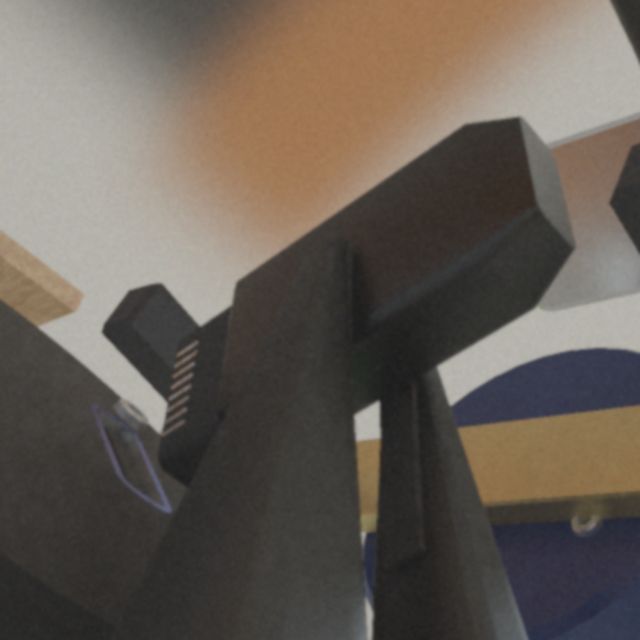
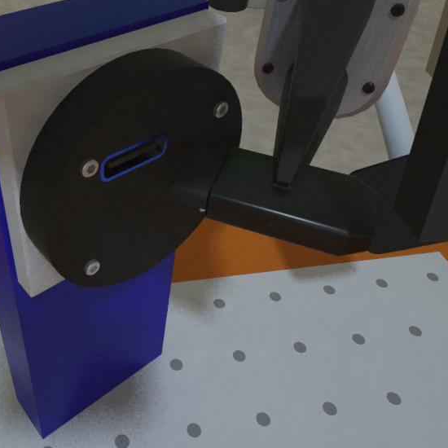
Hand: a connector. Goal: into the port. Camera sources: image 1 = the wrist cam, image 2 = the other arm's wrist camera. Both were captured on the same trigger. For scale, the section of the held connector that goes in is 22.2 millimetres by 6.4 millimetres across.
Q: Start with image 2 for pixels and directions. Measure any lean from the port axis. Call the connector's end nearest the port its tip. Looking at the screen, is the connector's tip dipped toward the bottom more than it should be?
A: Yes
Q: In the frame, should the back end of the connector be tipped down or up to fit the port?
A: down
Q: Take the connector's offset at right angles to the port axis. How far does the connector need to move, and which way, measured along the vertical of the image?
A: 4.9 mm toward the bottom
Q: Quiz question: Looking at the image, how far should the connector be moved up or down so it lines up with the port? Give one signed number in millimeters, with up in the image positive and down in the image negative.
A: -4.9 mm
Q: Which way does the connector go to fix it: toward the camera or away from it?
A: Toward the camera, 7.9 mm.
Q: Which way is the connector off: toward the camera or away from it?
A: Away from the camera, 7.9 mm.
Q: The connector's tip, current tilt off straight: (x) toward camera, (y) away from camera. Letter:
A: x
